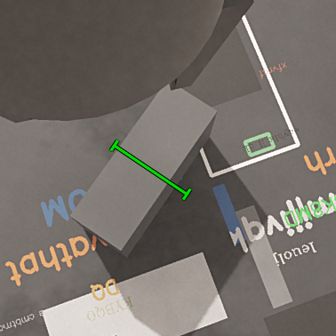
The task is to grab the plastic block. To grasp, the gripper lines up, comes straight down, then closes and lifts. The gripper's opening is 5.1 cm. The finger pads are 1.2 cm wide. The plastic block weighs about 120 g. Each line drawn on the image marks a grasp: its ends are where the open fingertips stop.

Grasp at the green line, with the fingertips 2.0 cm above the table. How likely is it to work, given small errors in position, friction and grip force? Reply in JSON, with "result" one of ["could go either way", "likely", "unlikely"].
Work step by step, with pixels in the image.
Open fingertips: (114, 145) and (186, 194)
Way in: clear.
The fingers overlap it by 2.5 cm from their tips.
Width at the pads: 3.1 cm
Once gripped, the pads press on it head-on.
Weight: about 120 g
Center of mass: (146, 172), 0.3 cm horizontally from the middle of where it's gripped
The pads can hold that.
Answer: {"result": "likely"}
